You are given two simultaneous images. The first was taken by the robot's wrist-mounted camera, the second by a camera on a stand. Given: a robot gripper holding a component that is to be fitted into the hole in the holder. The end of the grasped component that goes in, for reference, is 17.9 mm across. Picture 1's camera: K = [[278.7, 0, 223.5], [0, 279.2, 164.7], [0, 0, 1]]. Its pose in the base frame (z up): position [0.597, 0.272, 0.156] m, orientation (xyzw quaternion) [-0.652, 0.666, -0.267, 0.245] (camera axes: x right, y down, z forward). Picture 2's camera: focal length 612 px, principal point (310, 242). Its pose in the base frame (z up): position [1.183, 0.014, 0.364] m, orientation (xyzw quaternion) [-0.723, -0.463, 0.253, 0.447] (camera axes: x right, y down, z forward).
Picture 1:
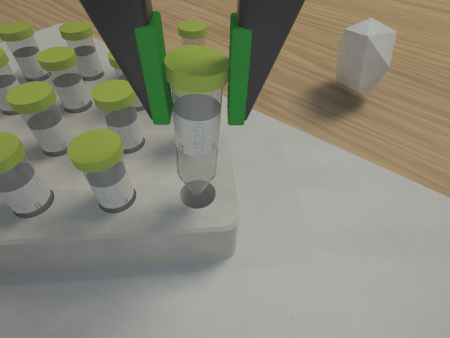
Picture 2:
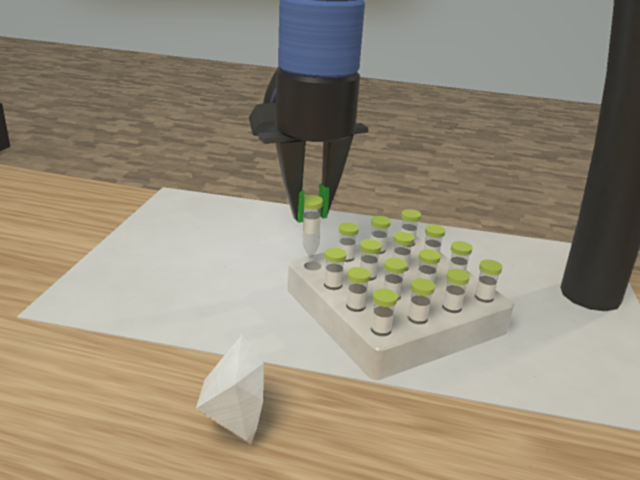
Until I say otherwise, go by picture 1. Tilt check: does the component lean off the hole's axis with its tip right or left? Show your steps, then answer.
Tip at (196, 192)
50 mm back along its center line: (197, 107)
If it were straight, that would be at (189, 110)
The difference has a component of 7.7 px right
At about 2.71 px/mm, that's 7.7 / 2.71 = 2.8 mm
Its top leans asin(2.8 / 50) = 3° that way, so its tip points left
Final answer: Left

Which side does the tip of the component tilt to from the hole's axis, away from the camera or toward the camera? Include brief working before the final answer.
Tip at (196, 192)
50 mm back along its center line: (197, 107)
If it were straight, that would be at (189, 110)
The difference has a component of 2.6 px away from the camera
At about 1.62 px/mm, that's 2.6 / 1.62 = 1.6 mm
Its top leans asin(1.6 / 50) = 2° that way, so its tip points toward the camera
Final answer: Toward

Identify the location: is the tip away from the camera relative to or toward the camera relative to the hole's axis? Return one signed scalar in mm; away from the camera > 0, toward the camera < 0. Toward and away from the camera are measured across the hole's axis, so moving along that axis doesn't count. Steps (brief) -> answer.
Picture 1: tip at (196, 192), hole at (197, 193)
Picture 2: tip at (310, 256), hole at (312, 266)
Let g be the gap along the axis, d the offset away from picture 1's camera, and s the offset to the right in picture 1
s ≈ -0.5 mm
In picture 1 it looks 0.8 mm out along the axis: 0.6 g + 0.8 d = 0.8
In picture 2 it looks 9.7 mm out along the axis: 0.86 g - 0.42 d - 0.28 s = 9.7
Solving: g = 8.5 mm, d = -5.4 mm
Final answer: -5.4
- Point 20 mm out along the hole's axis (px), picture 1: (195, 168)
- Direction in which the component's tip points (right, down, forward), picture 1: [-0.07, 0.70, 0.71]
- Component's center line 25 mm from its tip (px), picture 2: (311, 236)
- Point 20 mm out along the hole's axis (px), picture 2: (313, 249)
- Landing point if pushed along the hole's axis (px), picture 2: (310, 263)
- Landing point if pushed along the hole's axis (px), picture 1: (197, 201)

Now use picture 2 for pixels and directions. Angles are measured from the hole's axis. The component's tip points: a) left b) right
b
